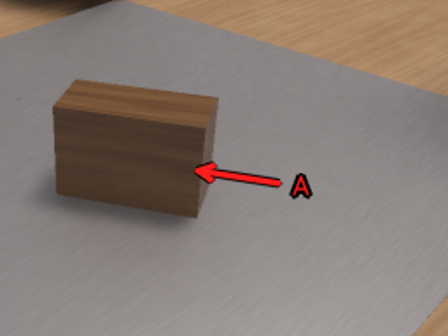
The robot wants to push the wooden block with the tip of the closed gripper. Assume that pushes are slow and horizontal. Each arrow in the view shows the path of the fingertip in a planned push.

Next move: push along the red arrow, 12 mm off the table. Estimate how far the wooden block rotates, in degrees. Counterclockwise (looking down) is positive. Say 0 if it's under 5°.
0
